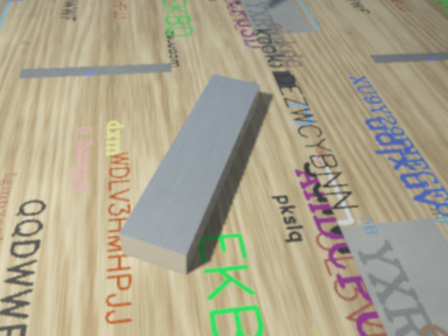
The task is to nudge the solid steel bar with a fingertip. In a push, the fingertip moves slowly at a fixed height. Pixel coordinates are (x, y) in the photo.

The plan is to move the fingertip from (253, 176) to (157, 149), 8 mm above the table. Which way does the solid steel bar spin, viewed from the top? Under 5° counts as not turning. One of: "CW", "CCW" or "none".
CW
